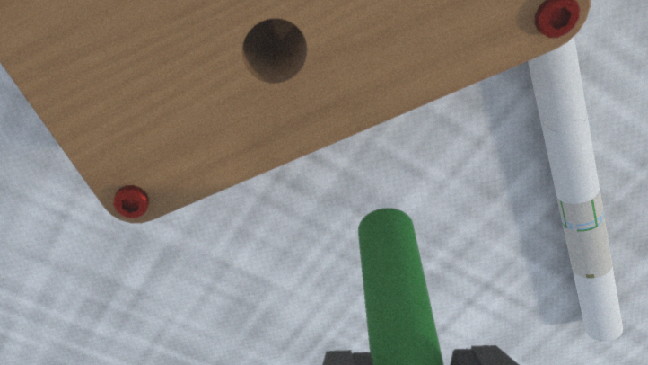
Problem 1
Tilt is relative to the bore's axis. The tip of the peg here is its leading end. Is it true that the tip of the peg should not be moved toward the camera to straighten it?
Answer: Yes
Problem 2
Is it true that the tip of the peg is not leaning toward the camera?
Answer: No
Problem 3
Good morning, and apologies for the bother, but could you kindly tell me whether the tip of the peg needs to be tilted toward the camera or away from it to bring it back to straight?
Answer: Away
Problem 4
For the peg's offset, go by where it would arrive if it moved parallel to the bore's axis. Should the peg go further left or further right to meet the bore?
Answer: left
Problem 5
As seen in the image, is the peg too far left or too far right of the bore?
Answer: Too far right
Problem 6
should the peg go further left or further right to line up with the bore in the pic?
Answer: further left
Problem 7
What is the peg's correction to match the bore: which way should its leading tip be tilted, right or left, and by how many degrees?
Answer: Left, 6.7 degrees
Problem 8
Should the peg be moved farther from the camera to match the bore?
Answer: No
